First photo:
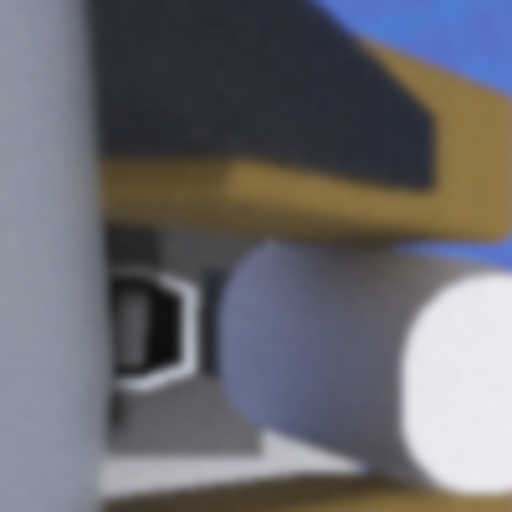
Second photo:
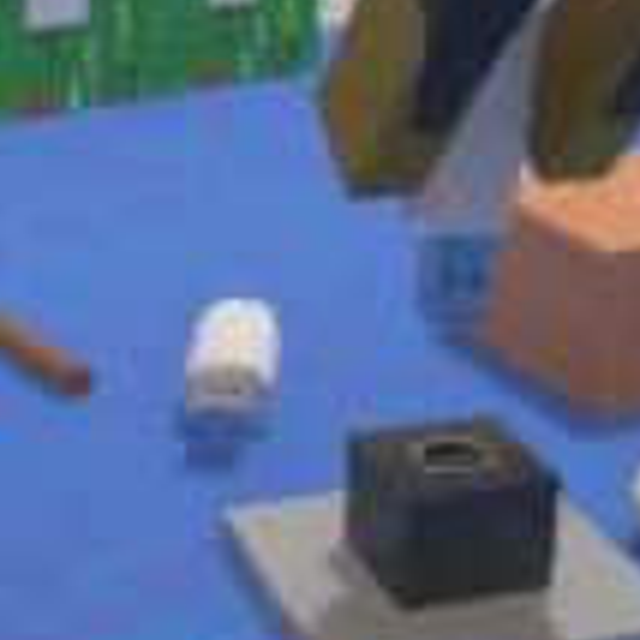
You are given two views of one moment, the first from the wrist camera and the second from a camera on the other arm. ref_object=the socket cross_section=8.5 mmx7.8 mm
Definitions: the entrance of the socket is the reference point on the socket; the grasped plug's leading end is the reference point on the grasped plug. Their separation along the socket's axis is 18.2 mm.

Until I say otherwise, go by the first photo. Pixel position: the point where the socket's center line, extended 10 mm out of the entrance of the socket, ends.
(164, 326)
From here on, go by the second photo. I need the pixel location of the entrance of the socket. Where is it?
(452, 454)
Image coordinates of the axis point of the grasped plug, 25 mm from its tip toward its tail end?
(468, 122)
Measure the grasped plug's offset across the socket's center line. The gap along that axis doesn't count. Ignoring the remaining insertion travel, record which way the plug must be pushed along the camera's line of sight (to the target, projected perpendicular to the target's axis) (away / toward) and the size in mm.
Toward, 3.4 mm
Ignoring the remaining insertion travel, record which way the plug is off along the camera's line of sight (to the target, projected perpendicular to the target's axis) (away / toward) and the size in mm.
Away, 3.4 mm
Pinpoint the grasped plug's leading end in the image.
(444, 314)
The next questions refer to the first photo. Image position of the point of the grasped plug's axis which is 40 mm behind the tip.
(480, 380)
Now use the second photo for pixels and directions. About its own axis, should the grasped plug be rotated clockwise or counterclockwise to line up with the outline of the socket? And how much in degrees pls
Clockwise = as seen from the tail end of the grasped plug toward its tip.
Clockwise, 1.5°
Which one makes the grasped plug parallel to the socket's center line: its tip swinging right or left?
Right
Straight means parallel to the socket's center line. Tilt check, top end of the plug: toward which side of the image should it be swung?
Left
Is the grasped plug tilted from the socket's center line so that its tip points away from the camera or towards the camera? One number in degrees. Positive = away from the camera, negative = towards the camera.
-5.5
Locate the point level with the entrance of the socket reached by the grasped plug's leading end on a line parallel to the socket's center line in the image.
(436, 442)
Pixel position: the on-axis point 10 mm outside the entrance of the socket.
(456, 384)
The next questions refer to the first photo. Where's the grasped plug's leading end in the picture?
(250, 320)
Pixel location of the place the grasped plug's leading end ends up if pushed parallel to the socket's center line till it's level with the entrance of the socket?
(185, 323)
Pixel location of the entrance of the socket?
(132, 327)
